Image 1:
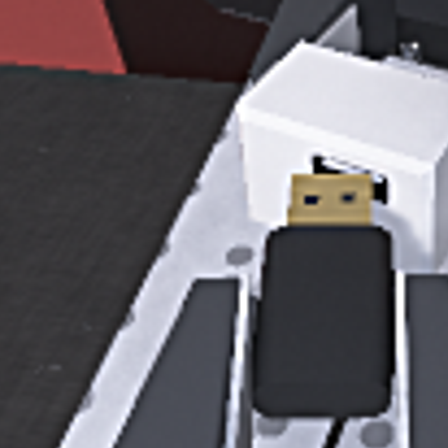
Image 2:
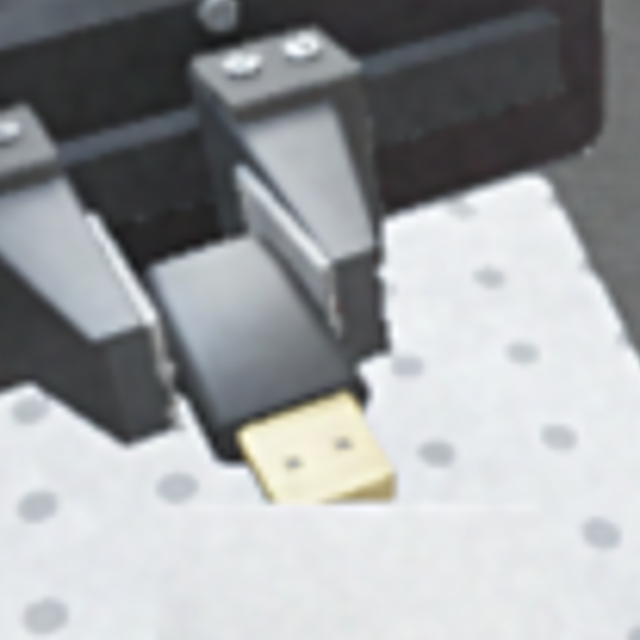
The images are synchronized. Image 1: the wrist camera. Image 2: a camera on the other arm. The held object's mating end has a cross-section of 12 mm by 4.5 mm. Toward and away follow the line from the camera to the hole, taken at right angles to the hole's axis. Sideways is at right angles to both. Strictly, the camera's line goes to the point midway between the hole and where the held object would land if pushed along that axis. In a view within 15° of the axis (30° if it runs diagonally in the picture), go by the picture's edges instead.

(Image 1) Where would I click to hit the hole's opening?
x=349, y=178

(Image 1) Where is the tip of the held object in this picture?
x=332, y=183

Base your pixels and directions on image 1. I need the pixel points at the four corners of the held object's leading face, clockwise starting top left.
x=291, y=172, x=372, y=171, x=372, y=194, x=293, y=195

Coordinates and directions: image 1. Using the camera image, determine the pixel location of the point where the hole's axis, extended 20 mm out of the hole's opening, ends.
x=280, y=265

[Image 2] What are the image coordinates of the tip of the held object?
x=342, y=508

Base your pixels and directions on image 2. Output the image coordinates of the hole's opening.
x=326, y=535

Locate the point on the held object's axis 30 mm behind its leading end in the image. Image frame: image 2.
x=231, y=316

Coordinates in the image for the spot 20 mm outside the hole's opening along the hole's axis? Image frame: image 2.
x=337, y=381

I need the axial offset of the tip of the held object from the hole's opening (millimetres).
2.8 mm

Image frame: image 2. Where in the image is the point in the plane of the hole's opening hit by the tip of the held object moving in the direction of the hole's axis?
x=341, y=532

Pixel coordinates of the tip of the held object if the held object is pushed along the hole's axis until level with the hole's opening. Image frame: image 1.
x=341, y=172

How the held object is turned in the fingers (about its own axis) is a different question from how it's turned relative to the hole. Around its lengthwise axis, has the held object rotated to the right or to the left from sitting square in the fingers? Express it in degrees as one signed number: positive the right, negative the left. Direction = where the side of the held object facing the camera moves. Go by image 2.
0

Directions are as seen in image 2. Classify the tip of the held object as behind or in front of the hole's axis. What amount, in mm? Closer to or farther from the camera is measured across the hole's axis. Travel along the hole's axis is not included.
In front, 0.7 mm

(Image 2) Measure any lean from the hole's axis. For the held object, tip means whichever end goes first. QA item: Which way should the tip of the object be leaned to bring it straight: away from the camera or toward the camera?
The tip should be leaned 4° away from the camera.

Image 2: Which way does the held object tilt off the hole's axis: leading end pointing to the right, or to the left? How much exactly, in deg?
Right, 27°

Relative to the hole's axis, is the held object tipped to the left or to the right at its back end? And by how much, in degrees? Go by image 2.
Left, 27°
